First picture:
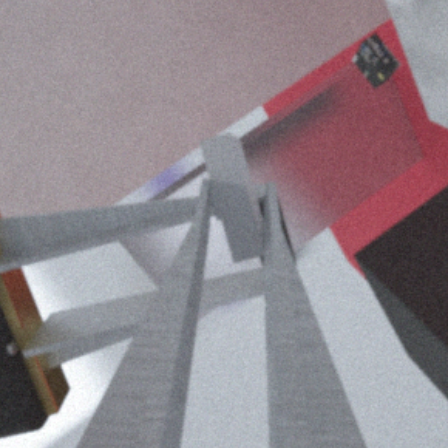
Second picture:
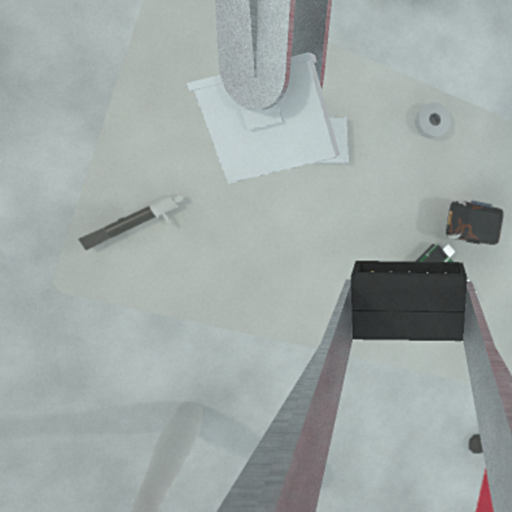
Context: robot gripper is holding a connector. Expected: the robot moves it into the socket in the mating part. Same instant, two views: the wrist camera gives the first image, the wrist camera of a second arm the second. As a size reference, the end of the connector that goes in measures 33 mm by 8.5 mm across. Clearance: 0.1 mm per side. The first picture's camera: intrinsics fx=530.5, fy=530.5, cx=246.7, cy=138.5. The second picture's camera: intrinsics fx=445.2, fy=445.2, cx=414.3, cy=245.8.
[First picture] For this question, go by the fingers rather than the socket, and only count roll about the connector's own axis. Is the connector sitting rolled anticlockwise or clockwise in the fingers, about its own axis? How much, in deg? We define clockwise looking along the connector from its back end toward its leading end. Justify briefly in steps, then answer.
Across its leading end, its midline runs from (226, 140) to (254, 238)
Square in the fingers, that would run from (243, 138) to (238, 239)
So it's rolled about 19° anticlockwise
Answer: 19° anticlockwise

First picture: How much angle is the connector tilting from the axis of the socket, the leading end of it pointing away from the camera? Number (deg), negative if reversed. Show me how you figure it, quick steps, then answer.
Leading end at (240, 189)
20 mm back along its center line: (234, 194)
If it were straight, that would be at (237, 211)
The difference has a component of 15.9 px nearer to the camera
At about 3.28 px/mm, that's 15.9 / 3.28 = 4.8 mm
Its back end leans asin(4.8 / 20) = 14° that way, so its leading end points further from the camera
Answer: 14

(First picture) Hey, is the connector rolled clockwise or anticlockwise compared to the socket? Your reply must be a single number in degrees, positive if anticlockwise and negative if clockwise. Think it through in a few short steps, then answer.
Across its leading end, its midline runs from (226, 140) to (254, 238)
Matched to the socket, that would run from (227, 140) to (253, 238)
So it's rolled about 1° anticlockwise
Answer: 1

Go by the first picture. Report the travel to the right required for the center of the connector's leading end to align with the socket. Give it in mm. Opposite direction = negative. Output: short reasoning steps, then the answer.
Leading end at (240, 189), socket at (272, 248)
Gap along the axis ≈ 31.9 mm
Pushed straight in, it lands at (244, 162)
Its miss has a component of 30.6 px to the left
Scale that way ≈ 2.56 px/mm
Offset = 30.6 / 2.56 = 12.0 mm
Answer: 12.0

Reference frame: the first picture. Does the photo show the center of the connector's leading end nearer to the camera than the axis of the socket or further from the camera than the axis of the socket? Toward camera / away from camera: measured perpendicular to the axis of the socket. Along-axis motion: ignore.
Nearer

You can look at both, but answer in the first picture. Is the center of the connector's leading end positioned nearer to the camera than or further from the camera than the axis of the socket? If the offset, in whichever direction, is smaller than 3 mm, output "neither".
Nearer

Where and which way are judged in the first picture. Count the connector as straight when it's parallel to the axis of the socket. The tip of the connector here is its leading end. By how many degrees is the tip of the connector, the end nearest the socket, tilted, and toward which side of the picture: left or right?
3° to the right

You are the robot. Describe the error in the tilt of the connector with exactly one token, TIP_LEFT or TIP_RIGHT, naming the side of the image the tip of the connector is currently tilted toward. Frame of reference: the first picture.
TIP_RIGHT
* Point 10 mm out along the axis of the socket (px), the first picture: (273, 260)
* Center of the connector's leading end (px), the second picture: (285, 168)
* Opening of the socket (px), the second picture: (409, 267)
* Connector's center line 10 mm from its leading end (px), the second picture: (274, 135)
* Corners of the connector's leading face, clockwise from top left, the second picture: (227, 184), (237, 179), (340, 154), (336, 157)
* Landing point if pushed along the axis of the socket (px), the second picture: (293, 267)
